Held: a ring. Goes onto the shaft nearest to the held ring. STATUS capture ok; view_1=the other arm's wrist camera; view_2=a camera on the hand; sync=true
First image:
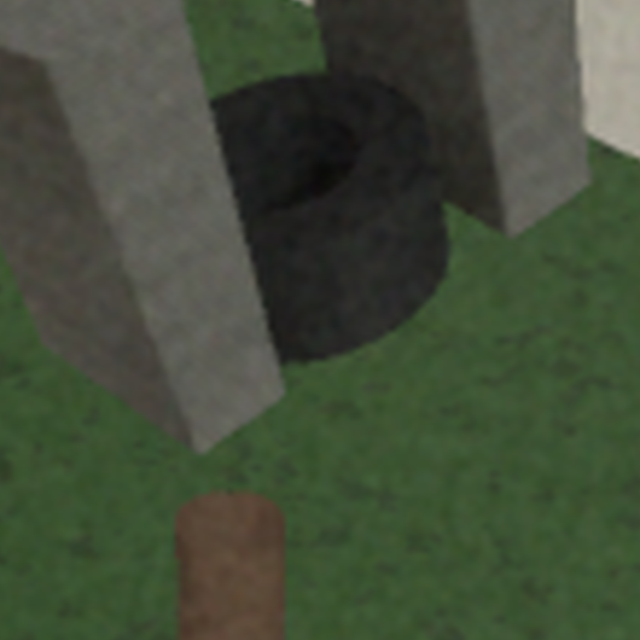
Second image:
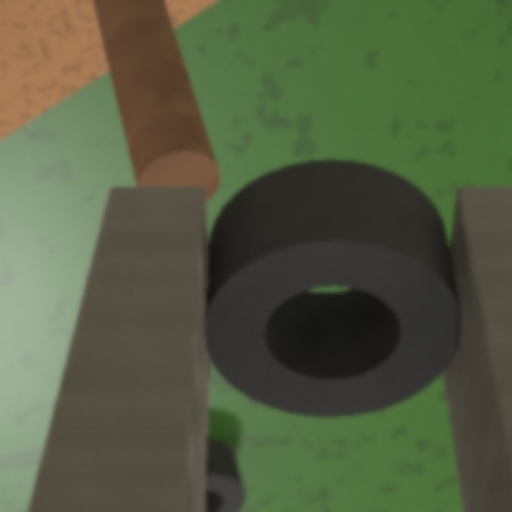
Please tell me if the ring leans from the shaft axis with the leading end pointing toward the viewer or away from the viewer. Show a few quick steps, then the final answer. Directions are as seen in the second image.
If it were straight, the ring would be seen about 48° from end-on
It's seen about 44° from end-on
Its back end leans 48 - 44 = 4° toward the viewer, so its leading end points away from the viewer
=> Away
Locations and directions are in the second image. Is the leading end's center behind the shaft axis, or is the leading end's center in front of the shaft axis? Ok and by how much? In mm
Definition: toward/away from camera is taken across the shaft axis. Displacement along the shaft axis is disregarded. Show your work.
The second image: leading end at (327, 248), shaft at (179, 183)
The first image: leading end at (309, 273), shaft at (229, 521)
Let g be the gap along the axis, d the offset away from the second image's camera, and s the offset to the right in the second image
s ≈ 9.3 mm
In the second image it looks 7.6 mm out along the axis: 0.68 g + 0.73 d - 0.05 s = 7.6
In the first image it looks 15.0 mm out along the axis: 0.82 g - 0.37 d + 0.43 s = 15.0
Solving: g = 13.0 mm, d = -1.0 mm
=> 1.0 mm in front
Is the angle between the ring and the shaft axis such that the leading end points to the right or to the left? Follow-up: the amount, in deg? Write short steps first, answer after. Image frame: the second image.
Leading end at (327, 248)
10 mm back along its center line: (333, 353)
If it were straight, that would be at (368, 351)
The difference has a component of 33.6 px to the left
At about 14.88 px/mm, that's 33.6 / 14.88 = 2.3 mm
Its back end leans asin(2.3 / 10) = 13° that way, so its leading end points to the right
=> 13° right
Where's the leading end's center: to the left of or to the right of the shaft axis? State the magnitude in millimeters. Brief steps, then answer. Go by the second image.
Leading end at (327, 248), shaft at (179, 183)
Gap along the axis ≈ 12.9 mm
Pushed straight on, it lands at (283, 137)
Its miss has a component of 113.6 px to the right
Scale that way ≈ 12.27 px/mm
Offset = 113.6 / 12.27 = 9.3 mm
=> 9.3 mm right
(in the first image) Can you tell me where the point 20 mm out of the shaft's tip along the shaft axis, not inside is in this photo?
(223, 234)
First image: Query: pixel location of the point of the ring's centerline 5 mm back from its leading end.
(293, 207)
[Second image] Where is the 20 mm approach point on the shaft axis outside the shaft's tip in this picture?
(232, 372)
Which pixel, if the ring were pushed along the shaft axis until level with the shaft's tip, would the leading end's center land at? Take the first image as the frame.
(309, 450)
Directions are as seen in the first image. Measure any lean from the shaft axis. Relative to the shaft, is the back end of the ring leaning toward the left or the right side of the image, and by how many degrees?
Toward the left side, 11 degrees
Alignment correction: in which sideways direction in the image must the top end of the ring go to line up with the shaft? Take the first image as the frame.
Right
